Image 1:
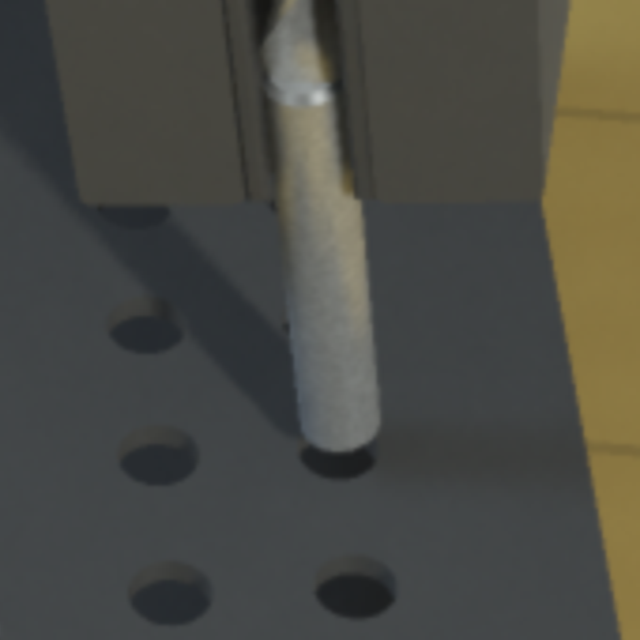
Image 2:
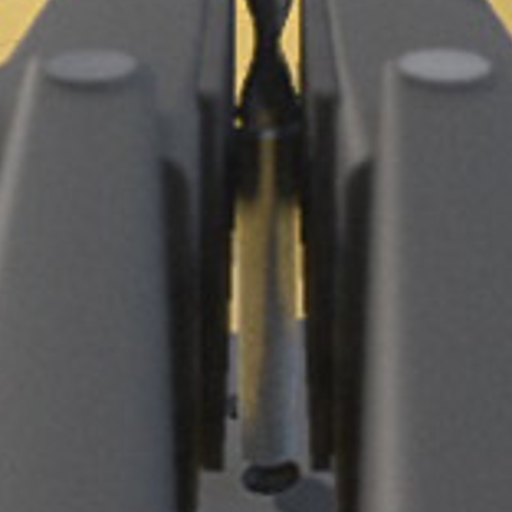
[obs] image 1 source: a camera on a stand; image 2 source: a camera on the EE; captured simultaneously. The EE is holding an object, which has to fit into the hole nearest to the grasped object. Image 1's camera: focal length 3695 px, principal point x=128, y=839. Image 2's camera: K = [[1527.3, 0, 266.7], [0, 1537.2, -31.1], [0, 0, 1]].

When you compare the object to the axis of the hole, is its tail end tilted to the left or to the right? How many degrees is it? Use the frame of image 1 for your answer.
Left, 8 degrees
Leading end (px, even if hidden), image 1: x=341, y=426
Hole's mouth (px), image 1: x=337, y=449
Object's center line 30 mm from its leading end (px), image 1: x=304, y=68
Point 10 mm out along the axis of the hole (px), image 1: x=348, y=338
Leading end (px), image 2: x=267, y=453
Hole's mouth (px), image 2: x=271, y=475
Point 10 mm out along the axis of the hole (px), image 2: x=255, y=372
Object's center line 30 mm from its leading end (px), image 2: x=267, y=120
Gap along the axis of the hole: 2.2 mm
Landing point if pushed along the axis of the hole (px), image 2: x=270, y=475
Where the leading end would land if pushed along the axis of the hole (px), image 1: x=338, y=450
